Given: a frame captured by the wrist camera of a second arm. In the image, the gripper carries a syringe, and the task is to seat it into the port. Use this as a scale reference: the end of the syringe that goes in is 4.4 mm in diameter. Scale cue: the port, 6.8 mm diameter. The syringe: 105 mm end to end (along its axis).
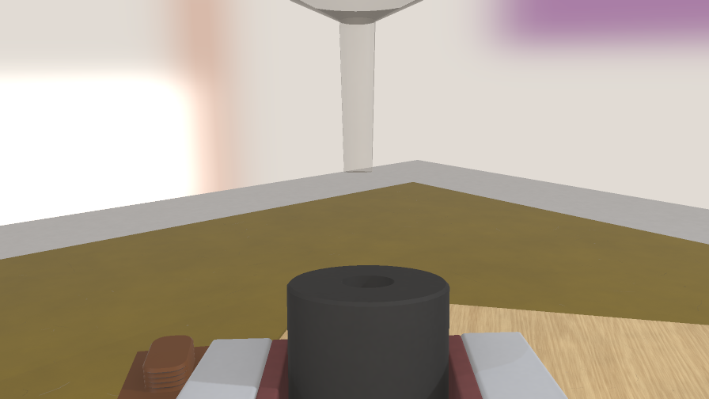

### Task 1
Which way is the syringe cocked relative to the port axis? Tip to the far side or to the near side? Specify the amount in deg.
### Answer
0°

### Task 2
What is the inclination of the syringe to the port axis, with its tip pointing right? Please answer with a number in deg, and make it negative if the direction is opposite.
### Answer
0

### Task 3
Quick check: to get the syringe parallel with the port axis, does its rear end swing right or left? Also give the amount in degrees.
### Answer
0°
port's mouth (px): [367, 281]
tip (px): [358, 171]
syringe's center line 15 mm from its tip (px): [357, 48]
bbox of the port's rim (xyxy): [341, 275, 394, 287]
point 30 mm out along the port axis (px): [367, 39]
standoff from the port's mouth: 13.9 mm
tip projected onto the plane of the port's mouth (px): [358, 282]
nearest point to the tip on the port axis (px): [367, 171]
